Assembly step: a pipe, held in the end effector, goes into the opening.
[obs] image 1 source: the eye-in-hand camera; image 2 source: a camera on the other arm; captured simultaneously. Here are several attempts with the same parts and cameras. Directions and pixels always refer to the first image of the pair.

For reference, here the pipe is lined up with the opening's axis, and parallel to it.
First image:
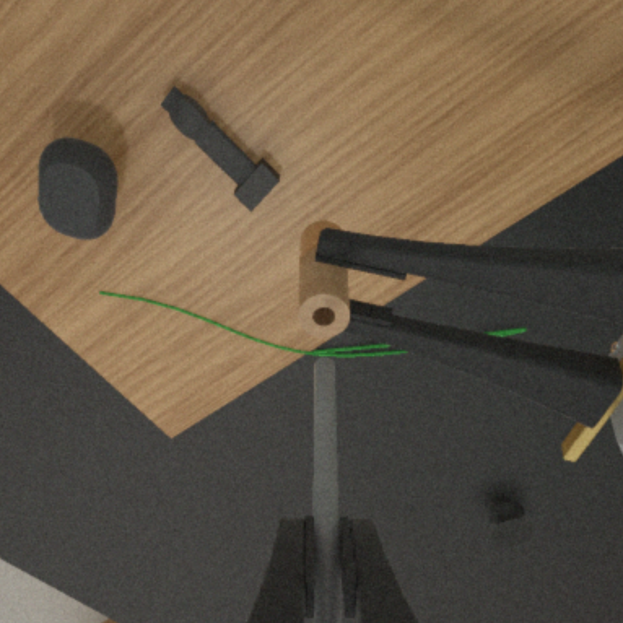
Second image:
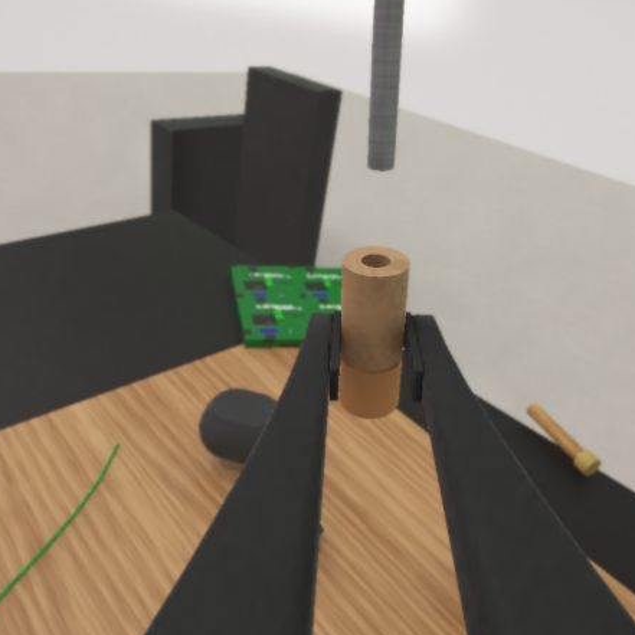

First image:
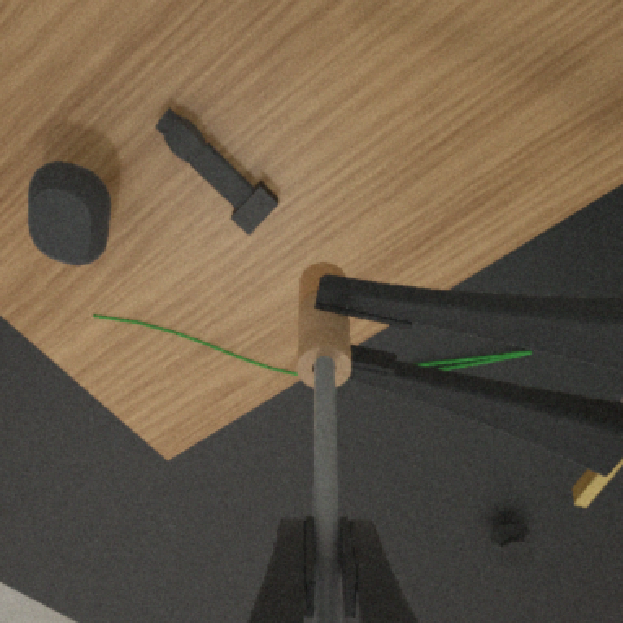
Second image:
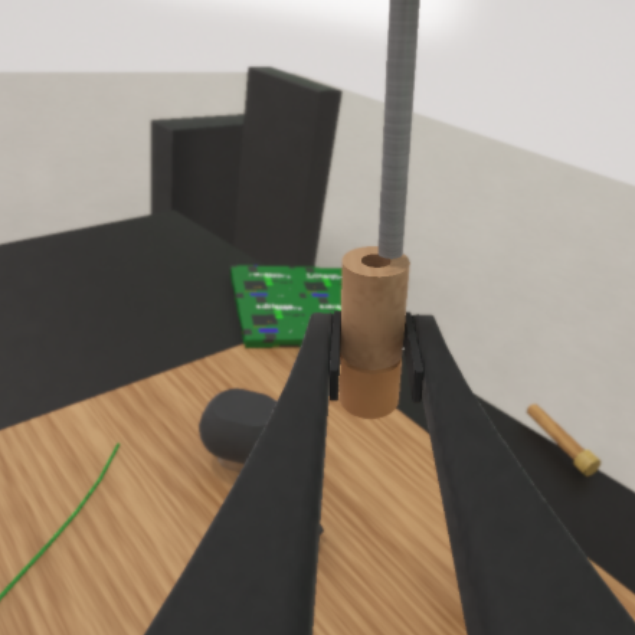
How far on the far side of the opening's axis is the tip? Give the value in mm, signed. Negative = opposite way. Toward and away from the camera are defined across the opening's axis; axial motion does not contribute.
-3.7
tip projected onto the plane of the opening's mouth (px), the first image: (324, 359)

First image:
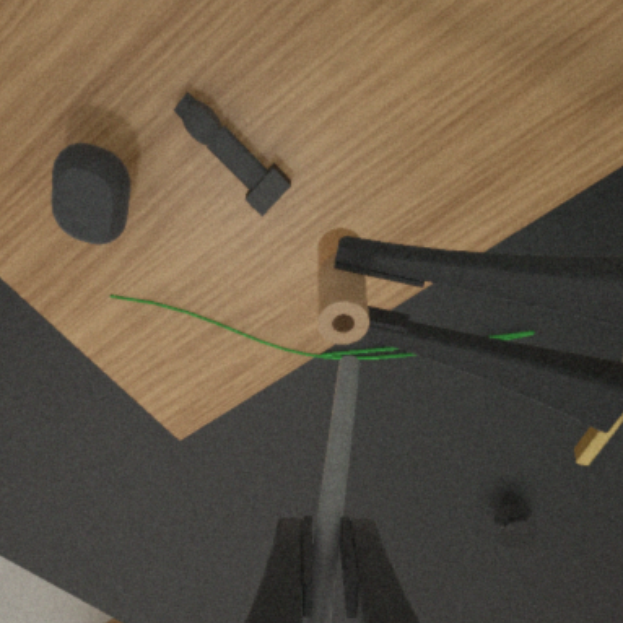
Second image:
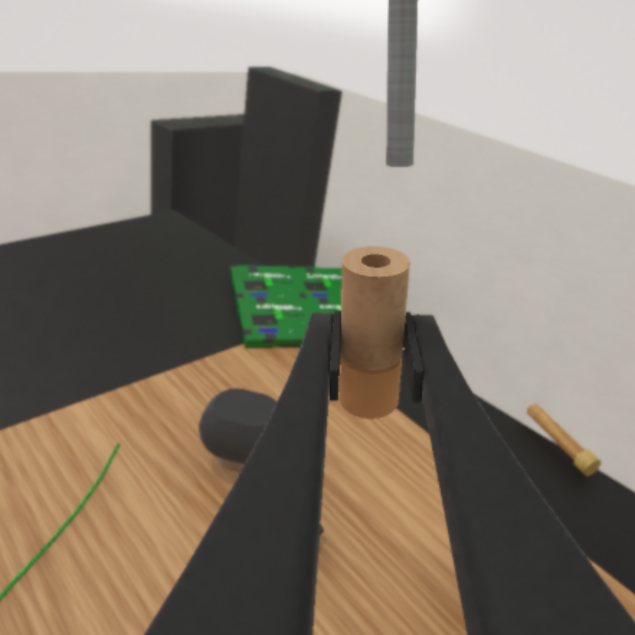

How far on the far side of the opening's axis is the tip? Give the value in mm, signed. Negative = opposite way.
-4.2
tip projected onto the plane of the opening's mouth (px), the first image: (347, 313)

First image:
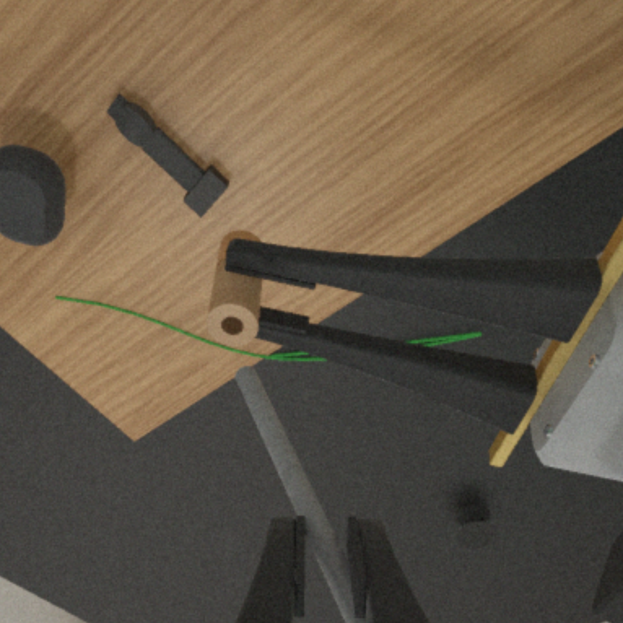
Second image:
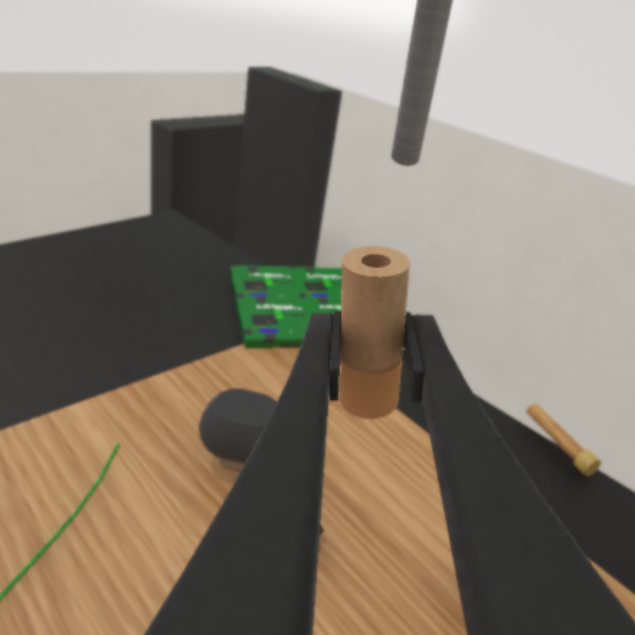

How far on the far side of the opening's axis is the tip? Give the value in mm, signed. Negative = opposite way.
-5.2
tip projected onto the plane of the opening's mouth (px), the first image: (251, 316)

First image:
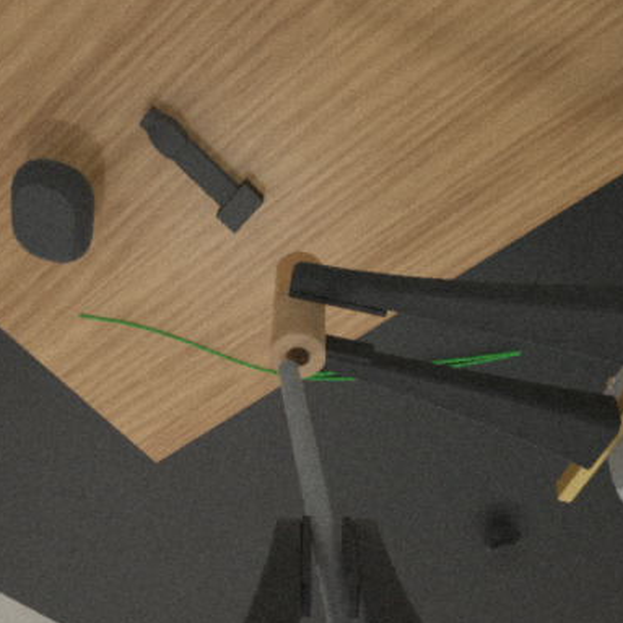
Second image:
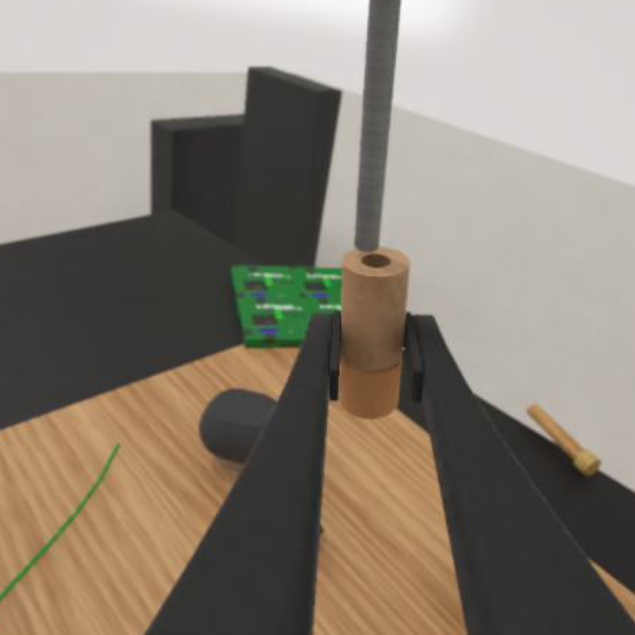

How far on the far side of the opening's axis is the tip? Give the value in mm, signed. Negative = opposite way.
2.2
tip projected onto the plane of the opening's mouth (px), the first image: (288, 362)
